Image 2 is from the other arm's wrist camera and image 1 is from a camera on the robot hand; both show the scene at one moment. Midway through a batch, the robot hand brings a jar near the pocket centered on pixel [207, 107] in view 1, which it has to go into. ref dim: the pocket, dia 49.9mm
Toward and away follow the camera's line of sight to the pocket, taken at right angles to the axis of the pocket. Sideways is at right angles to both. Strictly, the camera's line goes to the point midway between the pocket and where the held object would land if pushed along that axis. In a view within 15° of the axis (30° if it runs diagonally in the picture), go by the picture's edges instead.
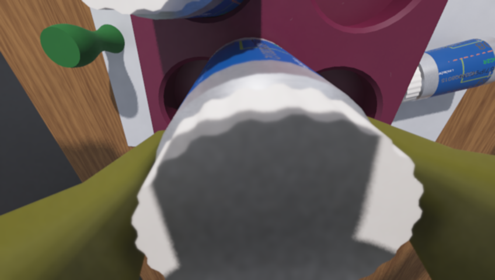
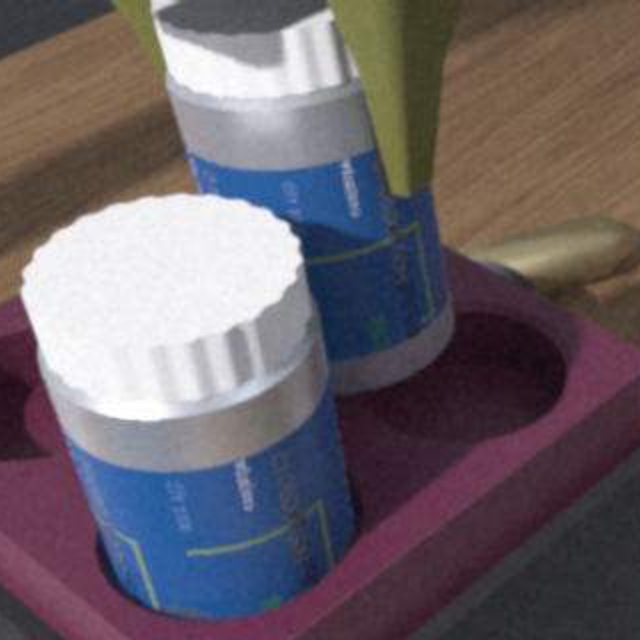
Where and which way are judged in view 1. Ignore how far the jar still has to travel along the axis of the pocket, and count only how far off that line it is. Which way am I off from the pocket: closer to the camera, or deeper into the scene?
Closer to the camera.
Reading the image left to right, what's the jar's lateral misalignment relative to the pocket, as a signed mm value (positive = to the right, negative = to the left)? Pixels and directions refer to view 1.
+17.7 mm
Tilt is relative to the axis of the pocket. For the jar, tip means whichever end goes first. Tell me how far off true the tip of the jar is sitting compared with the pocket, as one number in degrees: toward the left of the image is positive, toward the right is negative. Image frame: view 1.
5°
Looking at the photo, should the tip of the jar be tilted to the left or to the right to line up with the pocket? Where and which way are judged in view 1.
To the right.
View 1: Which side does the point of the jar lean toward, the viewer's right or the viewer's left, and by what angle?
The viewer's left, 5°
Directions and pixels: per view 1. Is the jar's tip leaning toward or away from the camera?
It's leaning away from the camera.
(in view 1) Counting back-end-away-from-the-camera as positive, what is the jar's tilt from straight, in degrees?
-3 degrees
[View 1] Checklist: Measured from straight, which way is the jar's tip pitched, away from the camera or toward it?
The tip is pitched 3° away from the camera.
